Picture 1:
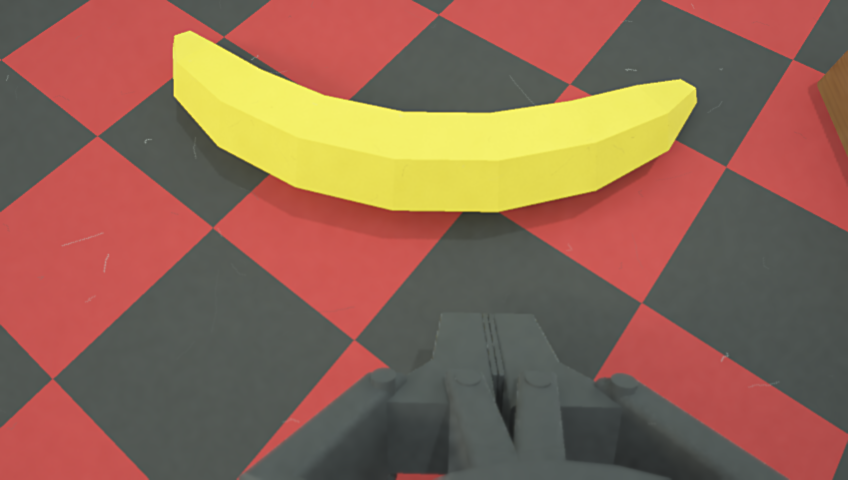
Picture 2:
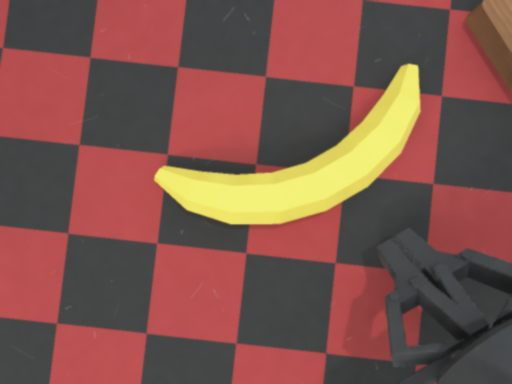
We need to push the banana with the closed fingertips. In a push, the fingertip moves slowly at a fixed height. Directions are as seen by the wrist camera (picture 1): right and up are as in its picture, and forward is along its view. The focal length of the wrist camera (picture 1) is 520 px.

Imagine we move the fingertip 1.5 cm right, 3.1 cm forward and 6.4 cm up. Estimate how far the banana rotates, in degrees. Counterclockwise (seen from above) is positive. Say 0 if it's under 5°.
25
